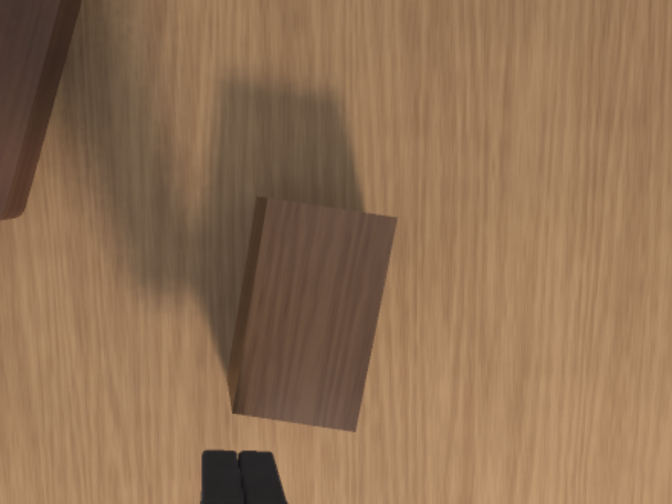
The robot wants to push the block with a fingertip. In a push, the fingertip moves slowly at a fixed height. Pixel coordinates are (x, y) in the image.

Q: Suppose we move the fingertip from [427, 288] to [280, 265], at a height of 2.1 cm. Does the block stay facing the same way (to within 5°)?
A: No
